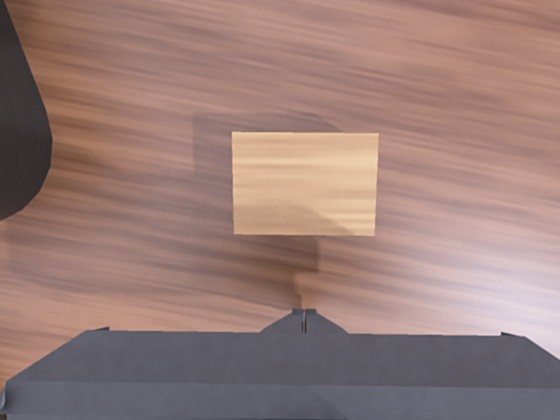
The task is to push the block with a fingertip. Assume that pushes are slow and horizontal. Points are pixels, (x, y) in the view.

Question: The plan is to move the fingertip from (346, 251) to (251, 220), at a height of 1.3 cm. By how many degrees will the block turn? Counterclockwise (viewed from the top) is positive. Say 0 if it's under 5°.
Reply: -11
